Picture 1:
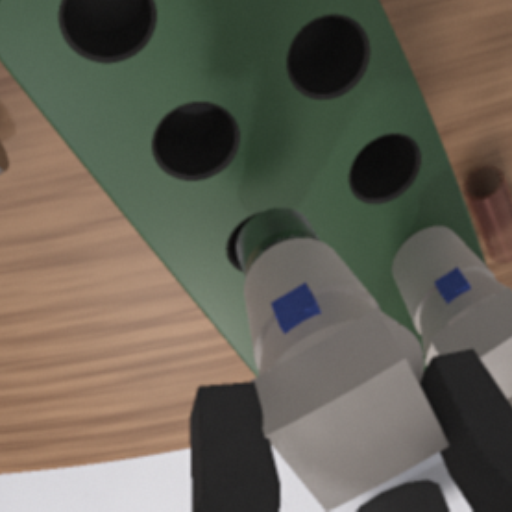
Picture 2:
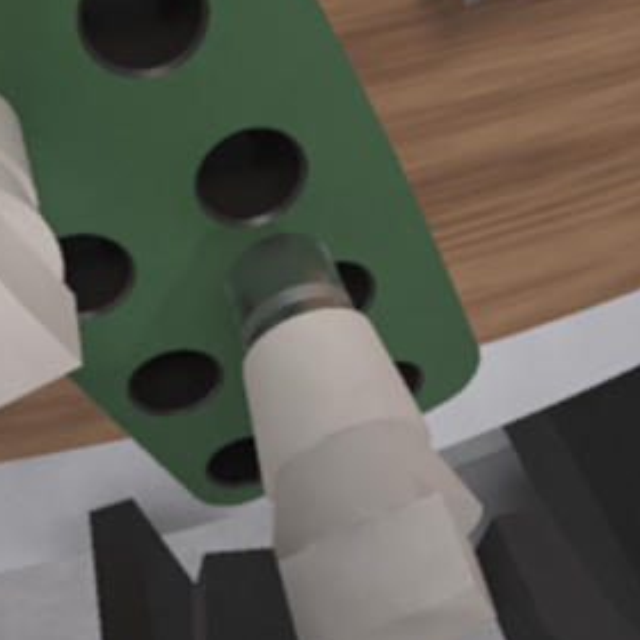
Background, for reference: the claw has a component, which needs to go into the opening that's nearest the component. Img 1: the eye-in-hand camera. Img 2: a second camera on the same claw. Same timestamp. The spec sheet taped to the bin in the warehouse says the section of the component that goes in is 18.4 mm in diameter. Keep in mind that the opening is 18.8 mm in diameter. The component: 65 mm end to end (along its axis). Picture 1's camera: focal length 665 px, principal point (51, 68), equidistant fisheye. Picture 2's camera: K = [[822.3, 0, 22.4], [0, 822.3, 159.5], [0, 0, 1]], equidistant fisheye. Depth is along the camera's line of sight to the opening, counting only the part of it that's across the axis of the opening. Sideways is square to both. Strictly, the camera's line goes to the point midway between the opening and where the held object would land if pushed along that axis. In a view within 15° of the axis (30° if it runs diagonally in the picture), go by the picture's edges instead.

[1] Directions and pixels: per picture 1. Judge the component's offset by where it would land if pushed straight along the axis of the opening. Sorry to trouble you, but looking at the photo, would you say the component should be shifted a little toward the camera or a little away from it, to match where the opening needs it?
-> away

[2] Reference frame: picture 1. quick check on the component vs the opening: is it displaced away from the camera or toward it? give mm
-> toward the camera, 10 mm

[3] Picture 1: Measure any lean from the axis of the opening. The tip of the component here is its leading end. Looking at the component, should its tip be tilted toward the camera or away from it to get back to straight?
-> toward
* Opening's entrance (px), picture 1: (265, 243)
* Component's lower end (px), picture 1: (274, 241)
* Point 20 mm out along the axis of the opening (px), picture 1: (285, 294)
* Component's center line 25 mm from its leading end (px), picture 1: (302, 300)
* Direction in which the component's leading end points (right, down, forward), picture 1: [0.07, -0.25, 0.97]
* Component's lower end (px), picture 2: (276, 270)
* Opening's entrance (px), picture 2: (252, 178)
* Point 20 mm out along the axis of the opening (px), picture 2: (284, 248)
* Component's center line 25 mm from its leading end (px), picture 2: (321, 389)
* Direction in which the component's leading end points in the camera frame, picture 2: [-0.07, -0.63, 0.78]
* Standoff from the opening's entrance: 13 mm
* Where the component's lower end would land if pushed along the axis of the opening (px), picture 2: (257, 226)
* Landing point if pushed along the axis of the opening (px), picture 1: (261, 211)
